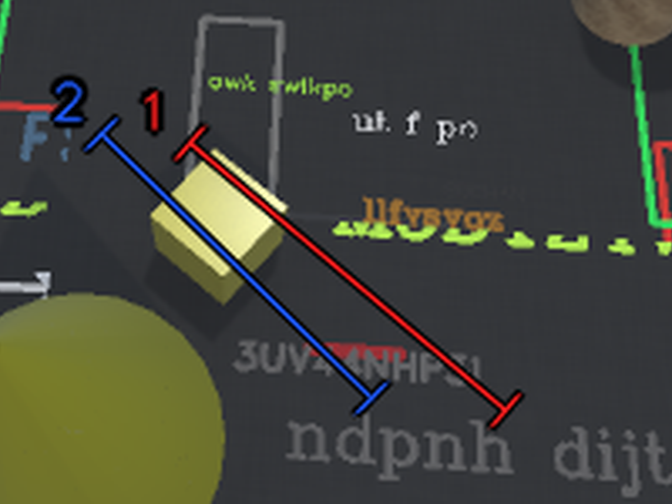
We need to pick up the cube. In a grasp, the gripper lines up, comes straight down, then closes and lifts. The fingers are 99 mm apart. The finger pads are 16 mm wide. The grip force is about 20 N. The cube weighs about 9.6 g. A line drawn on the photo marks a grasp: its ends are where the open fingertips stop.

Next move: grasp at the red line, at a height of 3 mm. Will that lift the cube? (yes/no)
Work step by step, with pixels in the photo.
Open fingertips: (190, 143) and (505, 410)
Way in: clear.
The fingers overlap it by 19 mm from their tips.
They meet a corner or a slope.
That's too steep for friction to hold.
Answer: no
